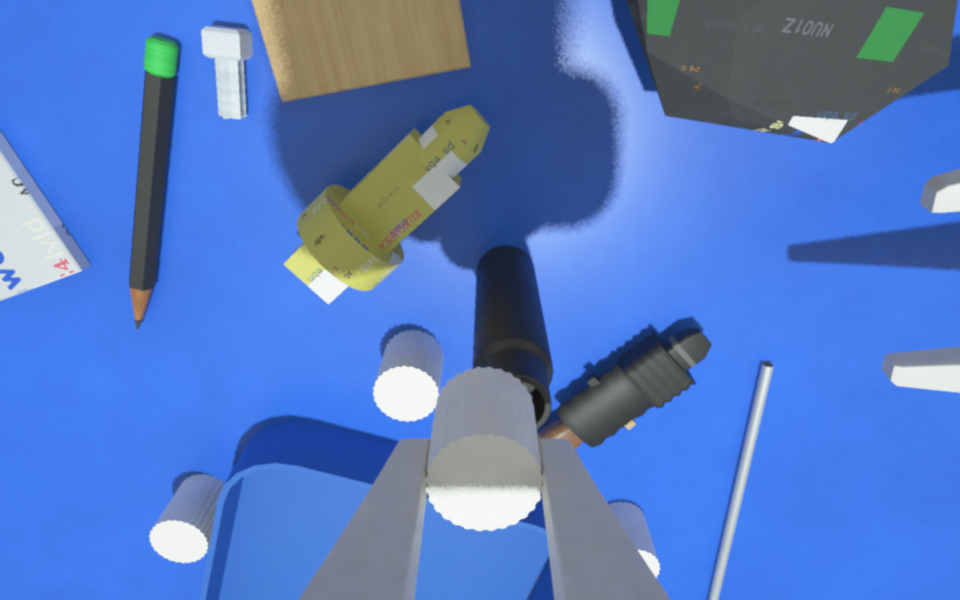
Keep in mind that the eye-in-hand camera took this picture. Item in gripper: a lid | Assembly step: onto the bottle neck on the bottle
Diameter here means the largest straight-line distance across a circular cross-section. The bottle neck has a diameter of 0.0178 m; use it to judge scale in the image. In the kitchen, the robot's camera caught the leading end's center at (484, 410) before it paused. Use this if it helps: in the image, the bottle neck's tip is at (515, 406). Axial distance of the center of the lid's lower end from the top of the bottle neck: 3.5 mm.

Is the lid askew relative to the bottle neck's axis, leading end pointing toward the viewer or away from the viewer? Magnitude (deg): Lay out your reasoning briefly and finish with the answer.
If it were straight, the lid would be seen about 35° from end-on
It's seen about 32° from end-on
Its tail end leans 35 - 32 = 3° toward the viewer, so its leading end points away from the viewer
So: Away, 3°
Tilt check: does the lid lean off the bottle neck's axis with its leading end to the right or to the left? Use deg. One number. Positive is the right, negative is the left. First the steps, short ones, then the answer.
Leading end at (484, 410)
20 mm back along its center line: (484, 462)
If it were straight, that would be at (484, 466)
The difference has a component of 0.6 px to the right
At about 4.83 px/mm, that's 0.6 / 4.83 = 0.1 mm
Its tail end leans asin(0.1 / 20) = 0° that way
So: 0
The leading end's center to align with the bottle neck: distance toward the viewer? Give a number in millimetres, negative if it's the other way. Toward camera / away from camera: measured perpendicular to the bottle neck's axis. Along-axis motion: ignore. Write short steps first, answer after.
Leading end at (484, 410), bottle neck at (515, 406)
Gap along the axis ≈ 3.5 mm
Pushed straight on, it lands at (484, 401)
Its miss has a component of 6.1 px toward the viewer
Scale that way ≈ 3.44 px/mm
Offset = 6.1 / 3.44 = 1.8 mm
So: -1.8
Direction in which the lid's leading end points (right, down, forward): [0.00, -0.37, 0.93]
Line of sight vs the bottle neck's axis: 35°
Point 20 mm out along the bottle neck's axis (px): (519, 461)
